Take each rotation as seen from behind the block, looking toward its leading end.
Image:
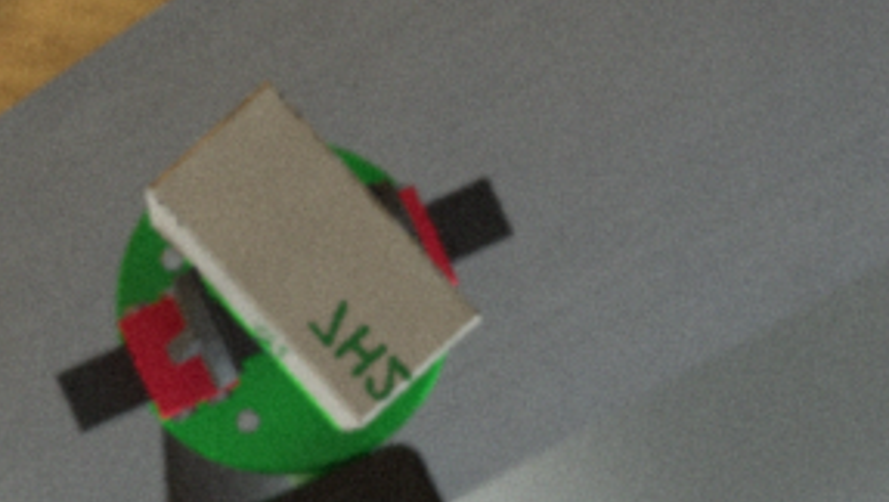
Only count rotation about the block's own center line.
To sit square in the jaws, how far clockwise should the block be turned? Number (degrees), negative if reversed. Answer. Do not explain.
-17
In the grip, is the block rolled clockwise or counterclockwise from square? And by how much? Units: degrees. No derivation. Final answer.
17 degrees clockwise
